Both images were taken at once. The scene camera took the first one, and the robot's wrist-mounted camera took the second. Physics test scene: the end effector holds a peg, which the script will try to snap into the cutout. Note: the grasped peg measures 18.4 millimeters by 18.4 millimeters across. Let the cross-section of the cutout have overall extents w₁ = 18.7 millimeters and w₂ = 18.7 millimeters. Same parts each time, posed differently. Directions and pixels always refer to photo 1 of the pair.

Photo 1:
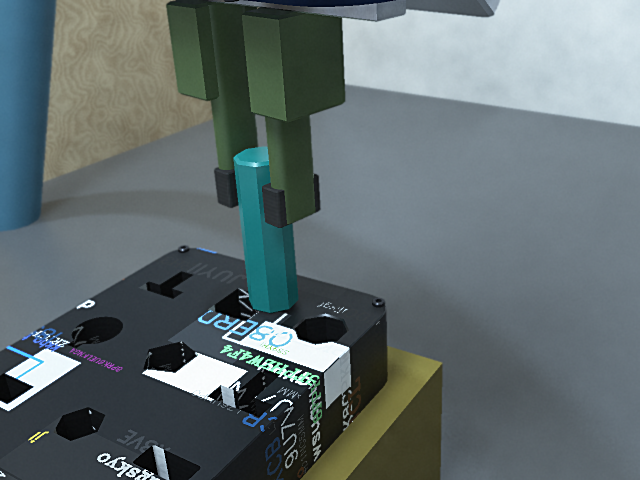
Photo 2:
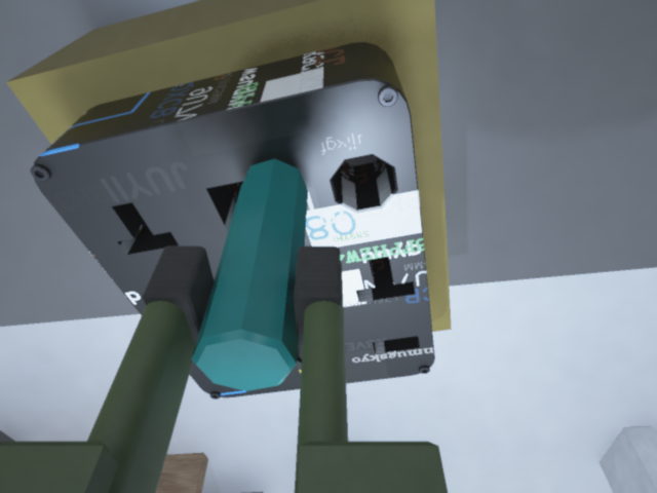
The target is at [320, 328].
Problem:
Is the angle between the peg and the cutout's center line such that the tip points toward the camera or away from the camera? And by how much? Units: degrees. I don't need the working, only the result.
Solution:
0.0°
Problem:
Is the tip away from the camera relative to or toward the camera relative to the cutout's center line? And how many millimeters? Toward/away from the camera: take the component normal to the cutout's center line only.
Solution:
20.7 mm away
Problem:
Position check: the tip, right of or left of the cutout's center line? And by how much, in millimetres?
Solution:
17.1 mm left
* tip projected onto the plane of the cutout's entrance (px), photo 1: [274, 304]
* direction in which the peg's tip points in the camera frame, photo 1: [0.06, 0.90, 0.44]
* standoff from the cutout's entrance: 1.1 mm

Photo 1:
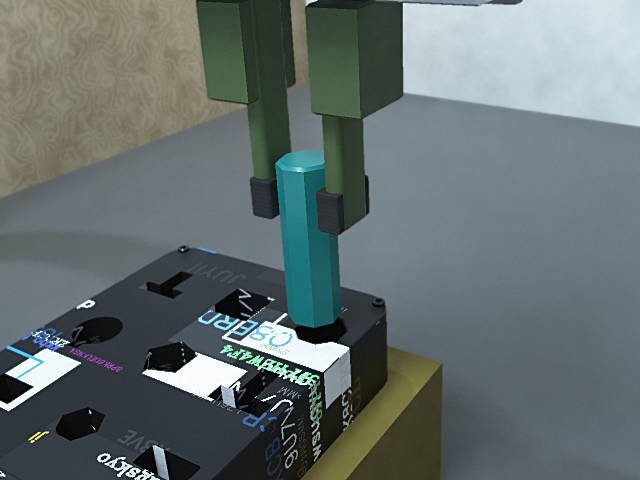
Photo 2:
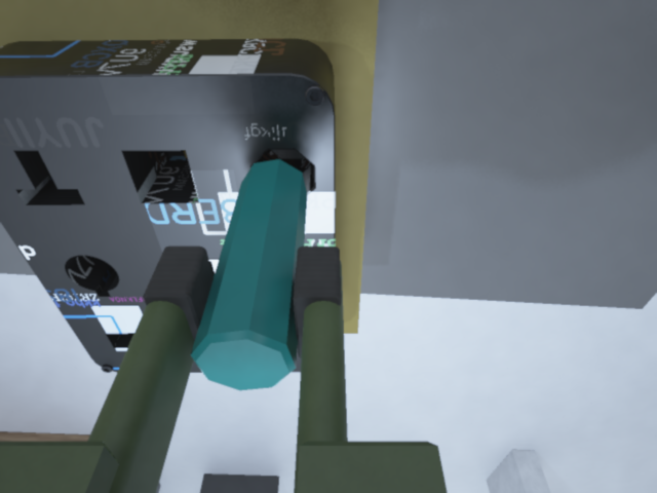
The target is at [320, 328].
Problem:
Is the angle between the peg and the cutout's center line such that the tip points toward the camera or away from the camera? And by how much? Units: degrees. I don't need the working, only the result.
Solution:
0.0°
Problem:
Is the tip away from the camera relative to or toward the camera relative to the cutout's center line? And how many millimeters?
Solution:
1.3 mm away
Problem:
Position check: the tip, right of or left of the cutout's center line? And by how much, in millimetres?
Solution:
1.7 mm left
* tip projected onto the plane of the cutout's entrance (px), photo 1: [315, 327]
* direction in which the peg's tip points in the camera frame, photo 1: [0.06, 0.90, 0.44]
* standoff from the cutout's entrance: 5.1 mm
